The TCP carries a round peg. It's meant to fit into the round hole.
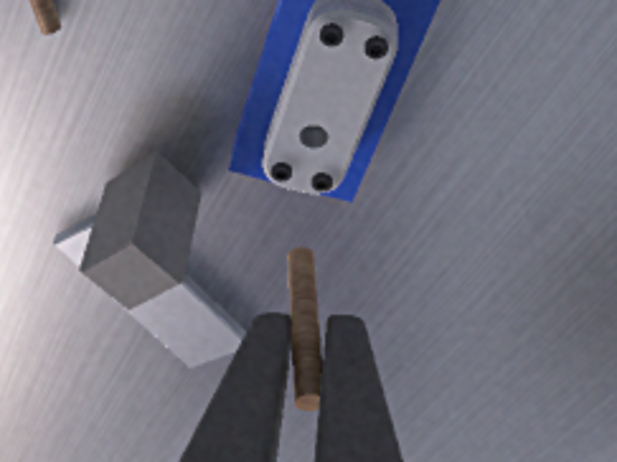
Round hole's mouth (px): (313, 136)
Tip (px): (300, 255)
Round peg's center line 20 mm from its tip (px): (306, 347)
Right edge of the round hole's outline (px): (328, 138)
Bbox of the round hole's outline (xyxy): [299, 125, 328, 148]
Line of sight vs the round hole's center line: 39.0°
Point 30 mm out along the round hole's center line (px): (304, 240)
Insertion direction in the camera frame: [0.00, -0.62, 0.79]
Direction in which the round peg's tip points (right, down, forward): [-0.10, -0.65, 0.75]
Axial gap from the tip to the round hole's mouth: 3.58 cm
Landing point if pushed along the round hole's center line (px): (312, 129)
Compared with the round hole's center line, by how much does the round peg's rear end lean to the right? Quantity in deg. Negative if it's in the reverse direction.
6.1
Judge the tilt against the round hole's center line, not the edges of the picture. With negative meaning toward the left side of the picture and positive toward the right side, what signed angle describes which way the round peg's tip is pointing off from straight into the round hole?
-6.1°
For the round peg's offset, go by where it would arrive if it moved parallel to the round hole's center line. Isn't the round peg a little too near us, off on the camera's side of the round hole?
Yes
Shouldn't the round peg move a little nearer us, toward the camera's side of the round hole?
No
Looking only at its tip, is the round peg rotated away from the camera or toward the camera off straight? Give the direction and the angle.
Toward the camera, 2.3°
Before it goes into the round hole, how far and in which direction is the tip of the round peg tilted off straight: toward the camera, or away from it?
2.3° toward the camera
